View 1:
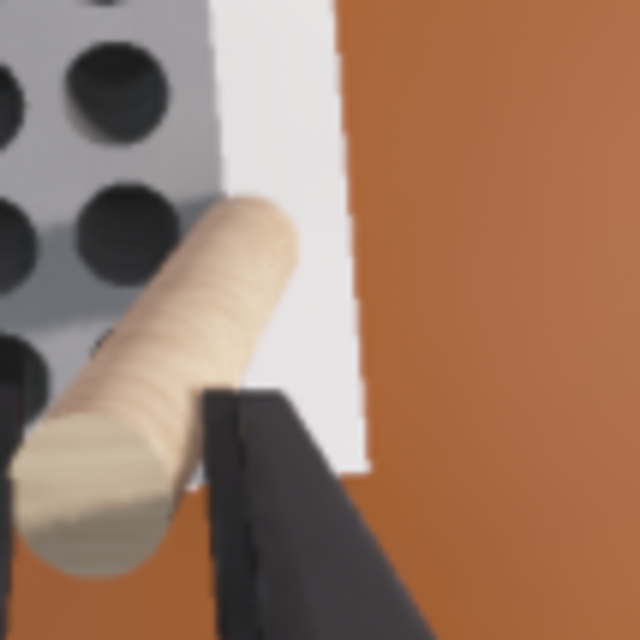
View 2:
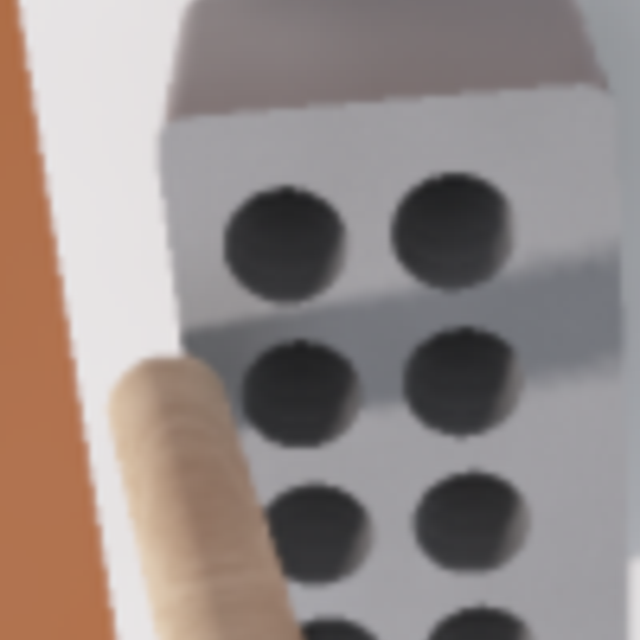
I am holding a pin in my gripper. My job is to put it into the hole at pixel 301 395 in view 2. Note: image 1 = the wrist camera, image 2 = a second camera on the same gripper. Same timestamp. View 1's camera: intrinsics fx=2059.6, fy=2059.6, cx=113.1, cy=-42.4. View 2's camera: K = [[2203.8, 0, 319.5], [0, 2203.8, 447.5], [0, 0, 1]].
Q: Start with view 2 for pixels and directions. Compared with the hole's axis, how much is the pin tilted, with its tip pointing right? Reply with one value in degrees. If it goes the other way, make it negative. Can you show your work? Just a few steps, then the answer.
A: Tip at (166, 406)
30 mm back along its center line: (214, 586)
If it were straight, that would be at (144, 568)
The difference has a component of 71.6 px right
At about 12.02 px/mm, that's 71.6 / 12.02 = 6.0 mm
Its rear end leans asin(6.0 / 30) = 12° that way, so its tip points left
Final answer: -12
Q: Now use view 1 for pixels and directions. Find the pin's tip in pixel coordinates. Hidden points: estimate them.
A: (247, 246)
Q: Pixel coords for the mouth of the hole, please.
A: (127, 234)
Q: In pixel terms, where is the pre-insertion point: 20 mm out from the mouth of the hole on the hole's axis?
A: (129, 289)
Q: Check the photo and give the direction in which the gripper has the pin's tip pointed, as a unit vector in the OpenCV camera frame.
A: [0.19, -0.07, 0.98]
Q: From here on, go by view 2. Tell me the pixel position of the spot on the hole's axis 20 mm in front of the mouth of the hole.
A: (299, 496)
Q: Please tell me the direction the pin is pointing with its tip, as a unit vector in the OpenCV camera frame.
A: [-0.19, -0.52, 0.83]
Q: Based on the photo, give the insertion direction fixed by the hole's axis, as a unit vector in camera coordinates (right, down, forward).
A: [0.00, -0.47, 0.88]
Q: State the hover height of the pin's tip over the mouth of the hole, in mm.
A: 3.1 mm
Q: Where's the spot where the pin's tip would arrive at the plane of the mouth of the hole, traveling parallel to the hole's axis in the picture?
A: (168, 391)
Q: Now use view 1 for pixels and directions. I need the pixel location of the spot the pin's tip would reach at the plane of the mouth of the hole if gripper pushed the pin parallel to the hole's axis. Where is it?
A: (245, 238)
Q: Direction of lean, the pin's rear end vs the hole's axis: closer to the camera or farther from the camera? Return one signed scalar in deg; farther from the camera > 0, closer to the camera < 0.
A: -6
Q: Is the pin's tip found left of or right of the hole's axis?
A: Right
